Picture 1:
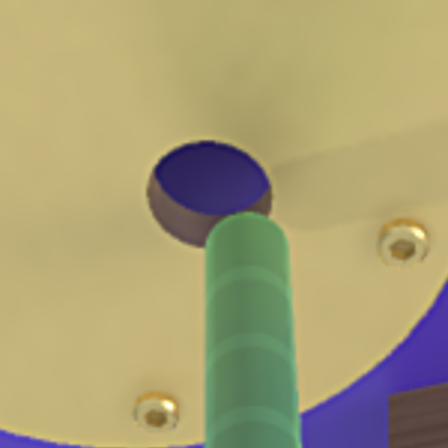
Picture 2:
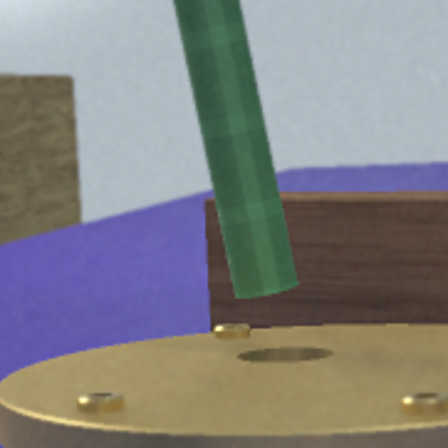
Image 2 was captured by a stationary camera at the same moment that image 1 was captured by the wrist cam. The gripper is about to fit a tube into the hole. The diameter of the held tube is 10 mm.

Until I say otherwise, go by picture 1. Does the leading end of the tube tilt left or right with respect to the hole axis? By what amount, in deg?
left, 3°

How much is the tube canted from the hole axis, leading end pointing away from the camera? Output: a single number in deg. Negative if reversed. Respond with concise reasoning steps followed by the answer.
If it were straight, the tube would be seen about 38° from end-on
It's seen about 30° from end-on
Its rear end leans 38 - 30 = 8° towards the camera, so its leading end points away from the camera
=> 8

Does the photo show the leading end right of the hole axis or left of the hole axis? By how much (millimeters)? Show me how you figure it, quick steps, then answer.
Leading end at [247, 252], hole at [209, 196]
Gap along the axis ≈ 9.5 mm
Pushed straight in, it lands at [251, 200]
Its miss has a component of 42.0 px right
Scale that way ≈ 8.31 px/mm
Offset = 42.0 / 8.31 = 5.1 mm
=> right, 5.1 mm
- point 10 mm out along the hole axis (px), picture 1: [204, 251]
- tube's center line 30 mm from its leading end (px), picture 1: [251, 401]
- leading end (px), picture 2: [266, 290]
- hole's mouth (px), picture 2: [285, 354]
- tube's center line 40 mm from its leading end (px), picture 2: [213, 34]
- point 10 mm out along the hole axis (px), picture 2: [282, 289]
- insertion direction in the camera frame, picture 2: [0.05, 0.99, 0.15]
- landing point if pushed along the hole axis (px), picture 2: [269, 351]
